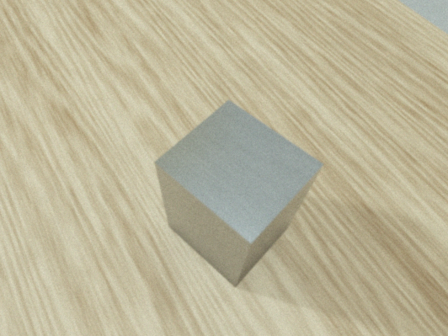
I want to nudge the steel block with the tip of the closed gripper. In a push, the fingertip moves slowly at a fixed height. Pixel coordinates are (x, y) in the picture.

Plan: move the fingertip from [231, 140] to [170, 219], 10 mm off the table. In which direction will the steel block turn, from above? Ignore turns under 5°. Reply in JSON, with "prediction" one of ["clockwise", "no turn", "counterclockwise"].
{"prediction": "counterclockwise"}
